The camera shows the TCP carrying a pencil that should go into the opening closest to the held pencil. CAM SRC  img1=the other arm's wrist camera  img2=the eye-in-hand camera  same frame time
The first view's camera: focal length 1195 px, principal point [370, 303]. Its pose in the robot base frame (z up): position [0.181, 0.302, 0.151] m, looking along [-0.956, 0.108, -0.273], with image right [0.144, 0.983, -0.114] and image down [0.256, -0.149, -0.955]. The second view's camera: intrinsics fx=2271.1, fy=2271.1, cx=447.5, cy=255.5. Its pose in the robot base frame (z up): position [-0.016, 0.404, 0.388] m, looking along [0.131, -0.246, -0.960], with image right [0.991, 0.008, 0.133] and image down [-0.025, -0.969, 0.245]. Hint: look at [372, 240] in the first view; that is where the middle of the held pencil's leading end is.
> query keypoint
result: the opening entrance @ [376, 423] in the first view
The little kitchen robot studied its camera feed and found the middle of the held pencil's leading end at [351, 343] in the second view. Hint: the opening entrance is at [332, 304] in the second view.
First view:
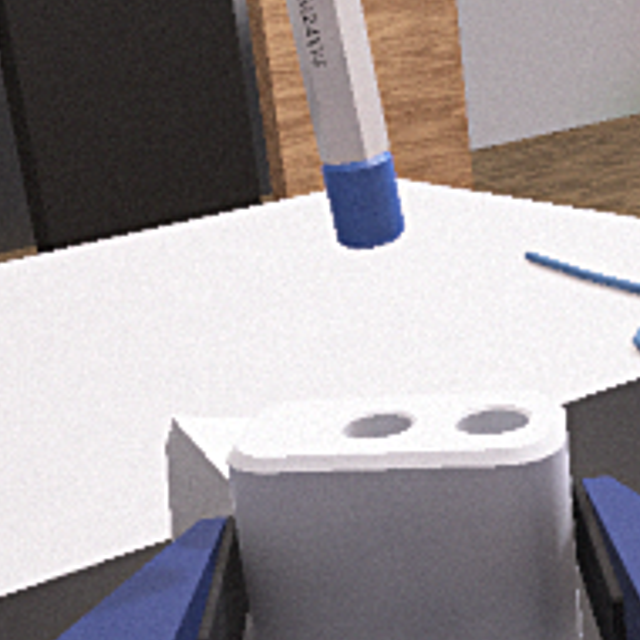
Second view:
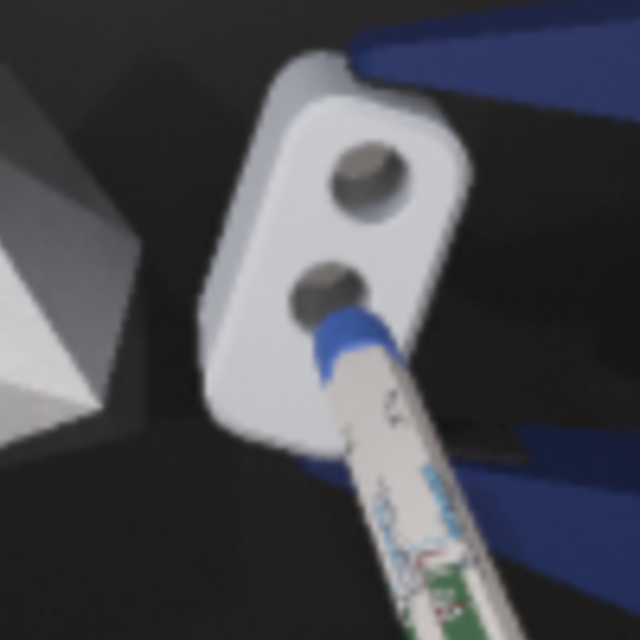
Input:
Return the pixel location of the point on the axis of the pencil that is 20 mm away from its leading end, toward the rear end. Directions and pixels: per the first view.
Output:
[345, 107]
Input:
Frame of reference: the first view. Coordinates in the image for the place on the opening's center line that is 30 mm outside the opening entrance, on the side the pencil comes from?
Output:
[353, 233]
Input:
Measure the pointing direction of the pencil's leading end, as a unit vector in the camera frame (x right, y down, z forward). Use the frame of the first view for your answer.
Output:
[0.20, 0.92, 0.33]
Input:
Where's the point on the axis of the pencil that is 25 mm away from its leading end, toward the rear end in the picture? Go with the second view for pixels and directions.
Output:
[382, 421]
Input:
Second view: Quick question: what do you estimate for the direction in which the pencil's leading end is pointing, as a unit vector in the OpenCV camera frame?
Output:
[-0.18, -0.33, 0.93]
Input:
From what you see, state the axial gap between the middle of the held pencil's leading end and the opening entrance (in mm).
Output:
29
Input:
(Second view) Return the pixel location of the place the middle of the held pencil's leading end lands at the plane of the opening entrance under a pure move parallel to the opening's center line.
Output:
[334, 285]
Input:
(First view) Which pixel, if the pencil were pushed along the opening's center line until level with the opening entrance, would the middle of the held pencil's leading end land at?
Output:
[393, 421]
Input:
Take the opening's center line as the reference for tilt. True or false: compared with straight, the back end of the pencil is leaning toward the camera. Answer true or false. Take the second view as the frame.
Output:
false
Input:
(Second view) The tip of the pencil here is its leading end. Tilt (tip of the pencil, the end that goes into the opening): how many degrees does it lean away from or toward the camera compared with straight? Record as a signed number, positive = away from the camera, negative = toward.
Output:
-6°
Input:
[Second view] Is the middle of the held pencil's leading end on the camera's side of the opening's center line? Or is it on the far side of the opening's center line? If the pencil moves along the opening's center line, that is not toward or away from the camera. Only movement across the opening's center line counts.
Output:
Camera's side
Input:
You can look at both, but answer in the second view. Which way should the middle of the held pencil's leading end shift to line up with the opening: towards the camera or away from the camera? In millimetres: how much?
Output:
2 mm away
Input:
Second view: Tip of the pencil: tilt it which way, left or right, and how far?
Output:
2° to the right
